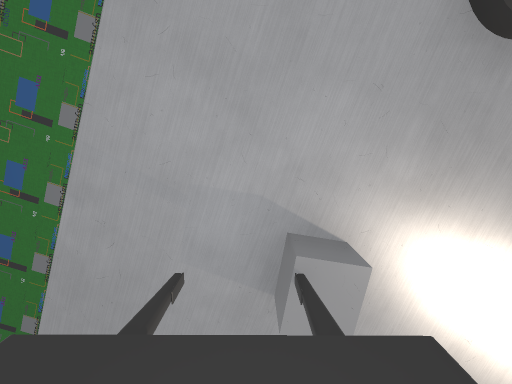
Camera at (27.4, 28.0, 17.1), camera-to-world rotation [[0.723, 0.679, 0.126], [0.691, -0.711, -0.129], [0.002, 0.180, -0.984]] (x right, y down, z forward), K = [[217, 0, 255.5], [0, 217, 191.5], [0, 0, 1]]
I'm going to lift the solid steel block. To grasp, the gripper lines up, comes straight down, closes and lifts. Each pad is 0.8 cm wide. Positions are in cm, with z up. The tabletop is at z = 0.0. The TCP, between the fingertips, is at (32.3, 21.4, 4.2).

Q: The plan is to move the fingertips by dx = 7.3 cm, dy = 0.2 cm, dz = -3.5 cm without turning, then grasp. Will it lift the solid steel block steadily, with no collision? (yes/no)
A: no
